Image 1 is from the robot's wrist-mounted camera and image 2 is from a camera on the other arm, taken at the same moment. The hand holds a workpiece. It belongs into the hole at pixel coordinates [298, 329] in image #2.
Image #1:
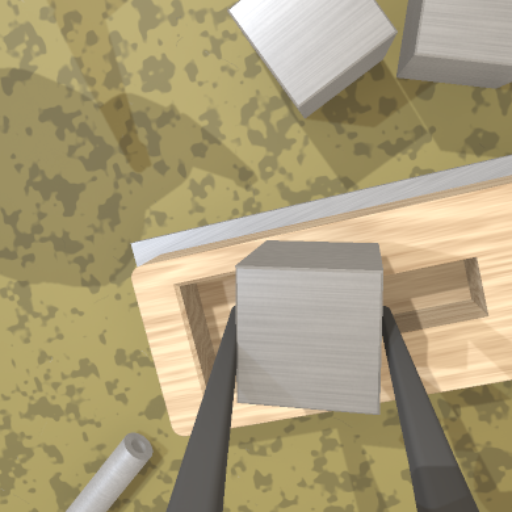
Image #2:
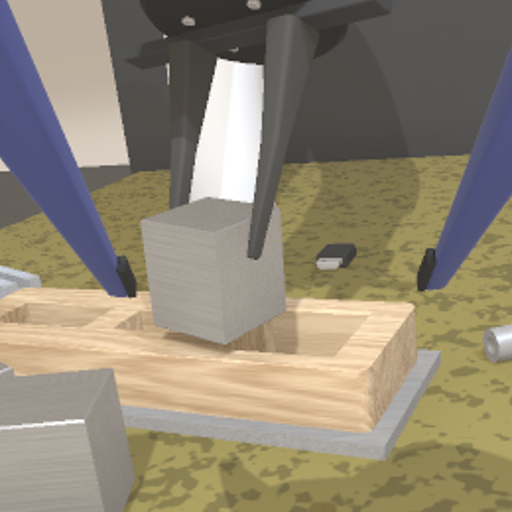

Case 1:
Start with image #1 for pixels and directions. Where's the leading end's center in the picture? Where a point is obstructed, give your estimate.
(321, 295)
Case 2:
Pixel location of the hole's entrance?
(250, 332)
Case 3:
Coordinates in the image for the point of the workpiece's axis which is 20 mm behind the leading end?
(315, 313)
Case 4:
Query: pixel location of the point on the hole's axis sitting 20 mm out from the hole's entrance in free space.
(240, 354)
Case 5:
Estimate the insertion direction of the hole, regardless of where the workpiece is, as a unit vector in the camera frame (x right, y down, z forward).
[0.11, -0.13, 0.99]
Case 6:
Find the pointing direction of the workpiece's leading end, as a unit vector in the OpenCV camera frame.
[0.17, -0.12, 0.98]
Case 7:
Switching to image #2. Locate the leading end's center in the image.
(220, 318)
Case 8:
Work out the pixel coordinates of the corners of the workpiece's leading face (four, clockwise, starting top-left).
(156, 325), (217, 295), (284, 311), (225, 345)
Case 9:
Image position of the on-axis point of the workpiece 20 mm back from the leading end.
(216, 271)
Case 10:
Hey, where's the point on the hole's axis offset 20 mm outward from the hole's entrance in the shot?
(293, 281)
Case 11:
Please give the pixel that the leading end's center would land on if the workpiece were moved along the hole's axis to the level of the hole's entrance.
(223, 334)
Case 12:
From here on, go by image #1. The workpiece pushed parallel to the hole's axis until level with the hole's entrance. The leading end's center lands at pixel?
(321, 290)
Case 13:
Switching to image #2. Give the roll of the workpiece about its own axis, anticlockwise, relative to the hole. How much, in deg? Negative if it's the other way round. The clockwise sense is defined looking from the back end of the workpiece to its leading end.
-13.5
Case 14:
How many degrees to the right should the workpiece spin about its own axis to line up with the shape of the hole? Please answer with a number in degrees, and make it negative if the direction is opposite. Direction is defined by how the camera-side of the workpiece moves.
+13.5
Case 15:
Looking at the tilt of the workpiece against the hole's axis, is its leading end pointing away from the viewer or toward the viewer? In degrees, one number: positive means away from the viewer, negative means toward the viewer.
+2.7
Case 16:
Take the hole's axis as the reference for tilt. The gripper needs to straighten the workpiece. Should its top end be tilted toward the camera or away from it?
away
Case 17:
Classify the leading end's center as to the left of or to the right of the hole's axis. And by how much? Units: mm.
30.0 mm left
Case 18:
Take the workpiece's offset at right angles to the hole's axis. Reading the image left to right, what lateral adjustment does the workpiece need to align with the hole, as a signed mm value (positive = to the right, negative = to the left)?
+30.0 mm
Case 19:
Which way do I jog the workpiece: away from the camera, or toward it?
toward
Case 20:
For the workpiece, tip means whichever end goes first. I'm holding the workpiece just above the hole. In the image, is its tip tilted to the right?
No
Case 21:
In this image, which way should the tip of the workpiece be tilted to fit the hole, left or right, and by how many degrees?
Right, 2.7 degrees
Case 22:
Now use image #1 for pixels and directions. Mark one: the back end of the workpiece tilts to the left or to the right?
left
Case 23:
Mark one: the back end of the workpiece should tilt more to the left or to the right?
right
